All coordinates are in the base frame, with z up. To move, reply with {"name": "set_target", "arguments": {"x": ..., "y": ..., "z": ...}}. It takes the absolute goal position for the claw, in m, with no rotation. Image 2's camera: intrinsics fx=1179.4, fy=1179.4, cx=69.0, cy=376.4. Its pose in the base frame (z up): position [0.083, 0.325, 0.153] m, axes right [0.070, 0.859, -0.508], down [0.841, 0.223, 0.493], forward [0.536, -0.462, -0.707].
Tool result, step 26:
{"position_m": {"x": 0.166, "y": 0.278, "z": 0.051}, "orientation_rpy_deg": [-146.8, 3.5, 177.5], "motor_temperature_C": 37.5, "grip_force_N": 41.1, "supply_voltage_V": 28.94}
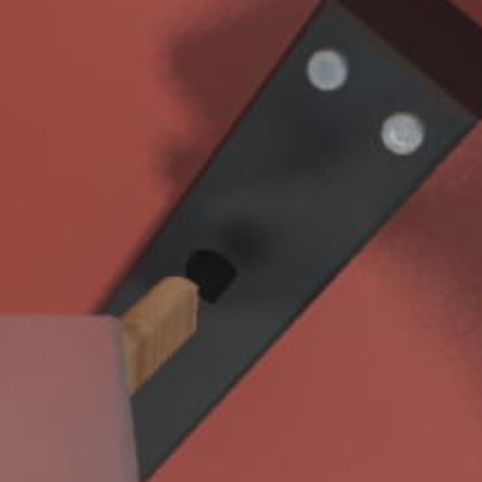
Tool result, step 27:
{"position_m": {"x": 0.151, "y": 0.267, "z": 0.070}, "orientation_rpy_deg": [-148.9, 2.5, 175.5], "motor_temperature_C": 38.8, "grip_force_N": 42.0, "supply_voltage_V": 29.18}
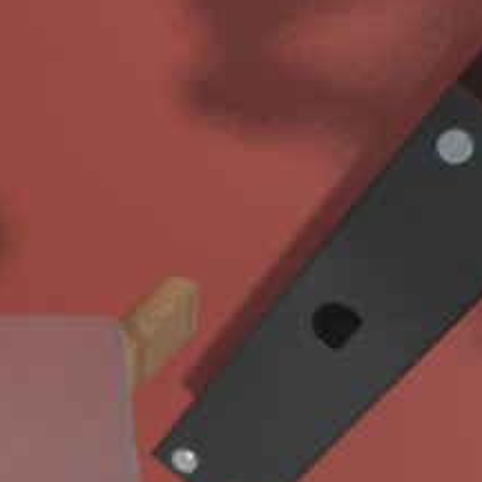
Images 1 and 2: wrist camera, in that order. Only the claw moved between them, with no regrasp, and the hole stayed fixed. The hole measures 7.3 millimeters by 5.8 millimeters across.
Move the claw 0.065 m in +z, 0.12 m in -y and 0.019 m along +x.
{"name": "set_target", "arguments": {"x": 0.170, "y": 0.147, "z": 0.135}}
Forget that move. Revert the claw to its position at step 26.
{"name": "set_target", "arguments": {"x": 0.166, "y": 0.278, "z": 0.051}}
